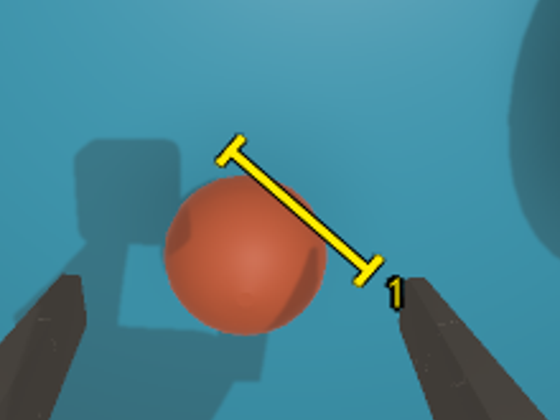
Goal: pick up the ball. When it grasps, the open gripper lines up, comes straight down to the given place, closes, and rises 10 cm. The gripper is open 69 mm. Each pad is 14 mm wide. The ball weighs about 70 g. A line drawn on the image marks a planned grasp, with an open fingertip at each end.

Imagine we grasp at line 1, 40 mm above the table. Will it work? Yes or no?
No
